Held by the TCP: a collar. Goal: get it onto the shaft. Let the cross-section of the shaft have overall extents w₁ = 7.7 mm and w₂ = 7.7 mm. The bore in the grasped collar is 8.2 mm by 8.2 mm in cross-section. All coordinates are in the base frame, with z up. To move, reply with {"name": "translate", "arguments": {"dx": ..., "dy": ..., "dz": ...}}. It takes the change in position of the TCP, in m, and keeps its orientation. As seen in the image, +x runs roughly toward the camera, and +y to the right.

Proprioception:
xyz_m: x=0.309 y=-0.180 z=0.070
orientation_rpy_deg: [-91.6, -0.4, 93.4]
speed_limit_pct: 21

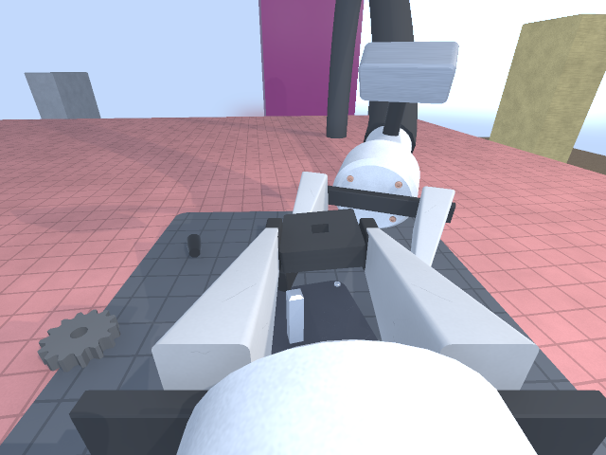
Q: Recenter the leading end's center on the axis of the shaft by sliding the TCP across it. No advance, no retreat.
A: {"name": "translate", "arguments": {"dx": 0.004, "dy": -0.013, "dz": 0.000}}
